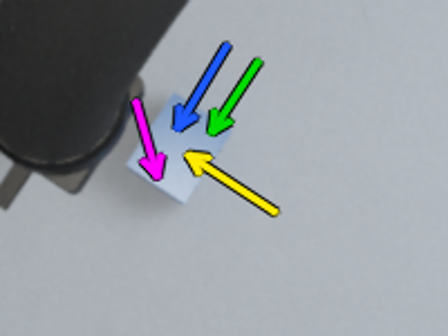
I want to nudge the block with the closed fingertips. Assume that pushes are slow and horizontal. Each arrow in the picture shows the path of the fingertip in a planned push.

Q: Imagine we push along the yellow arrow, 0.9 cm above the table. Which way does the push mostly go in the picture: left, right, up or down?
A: left

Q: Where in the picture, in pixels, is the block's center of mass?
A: (179, 149)

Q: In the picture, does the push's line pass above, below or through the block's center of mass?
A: Through it

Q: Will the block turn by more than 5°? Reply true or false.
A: false
